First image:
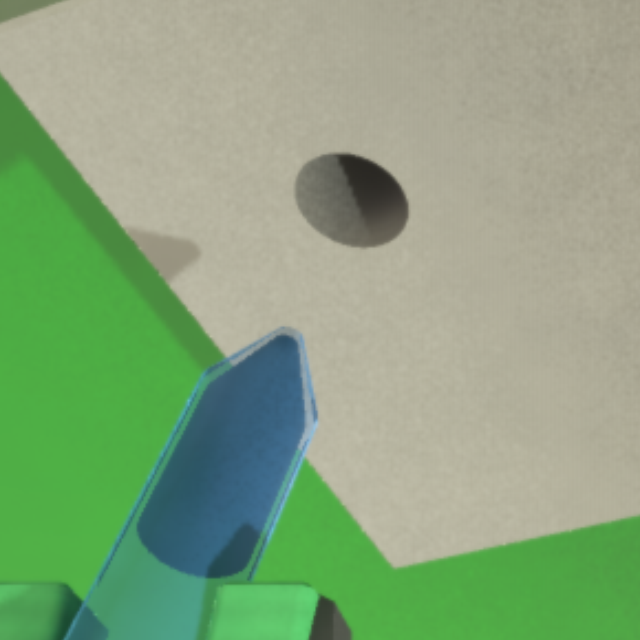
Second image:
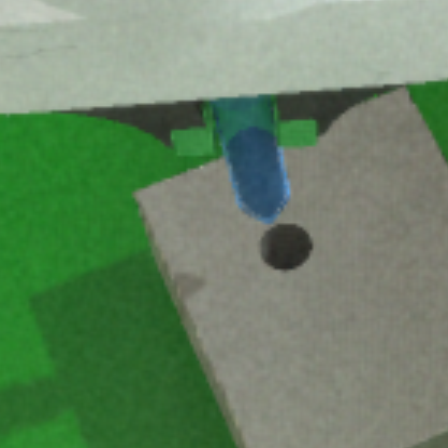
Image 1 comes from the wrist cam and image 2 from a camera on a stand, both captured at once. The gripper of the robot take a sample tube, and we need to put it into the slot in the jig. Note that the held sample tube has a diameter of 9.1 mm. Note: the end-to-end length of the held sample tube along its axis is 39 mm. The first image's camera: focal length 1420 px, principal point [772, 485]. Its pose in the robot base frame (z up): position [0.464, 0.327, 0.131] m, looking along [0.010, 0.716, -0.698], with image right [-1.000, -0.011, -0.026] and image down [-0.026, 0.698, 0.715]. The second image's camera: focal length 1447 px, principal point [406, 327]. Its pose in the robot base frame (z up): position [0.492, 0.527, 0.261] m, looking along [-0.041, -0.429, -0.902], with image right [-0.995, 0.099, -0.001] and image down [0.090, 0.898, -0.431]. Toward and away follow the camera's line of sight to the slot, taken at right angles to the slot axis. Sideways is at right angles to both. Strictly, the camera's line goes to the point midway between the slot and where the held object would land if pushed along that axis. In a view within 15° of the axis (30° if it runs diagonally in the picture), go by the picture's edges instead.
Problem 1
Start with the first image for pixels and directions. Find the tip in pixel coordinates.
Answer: [289, 337]

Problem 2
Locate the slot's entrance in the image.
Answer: [351, 201]

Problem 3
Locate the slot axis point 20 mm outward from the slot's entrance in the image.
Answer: [290, 352]

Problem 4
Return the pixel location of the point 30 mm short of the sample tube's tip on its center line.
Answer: [153, 629]

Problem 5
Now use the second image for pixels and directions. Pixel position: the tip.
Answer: [268, 218]

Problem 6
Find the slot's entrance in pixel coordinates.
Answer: [285, 246]

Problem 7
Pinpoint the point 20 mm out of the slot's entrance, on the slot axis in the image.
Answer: [276, 189]

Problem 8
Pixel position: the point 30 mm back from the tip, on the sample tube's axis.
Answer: [245, 119]

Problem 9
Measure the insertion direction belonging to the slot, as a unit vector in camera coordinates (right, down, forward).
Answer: [0.00, 0.43, 0.90]

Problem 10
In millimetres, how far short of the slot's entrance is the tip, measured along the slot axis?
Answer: 15 mm

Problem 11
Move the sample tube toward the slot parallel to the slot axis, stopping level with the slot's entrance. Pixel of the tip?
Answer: [275, 260]

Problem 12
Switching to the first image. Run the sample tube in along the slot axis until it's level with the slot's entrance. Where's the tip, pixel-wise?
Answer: [335, 226]

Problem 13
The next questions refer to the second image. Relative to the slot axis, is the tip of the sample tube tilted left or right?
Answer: Right

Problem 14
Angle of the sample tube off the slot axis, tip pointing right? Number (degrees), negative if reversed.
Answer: +2

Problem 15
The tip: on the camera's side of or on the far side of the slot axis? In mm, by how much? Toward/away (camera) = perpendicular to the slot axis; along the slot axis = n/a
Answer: Camera's side, 2 mm

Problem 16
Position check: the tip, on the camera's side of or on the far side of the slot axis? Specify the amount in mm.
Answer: Camera's side, 2 mm
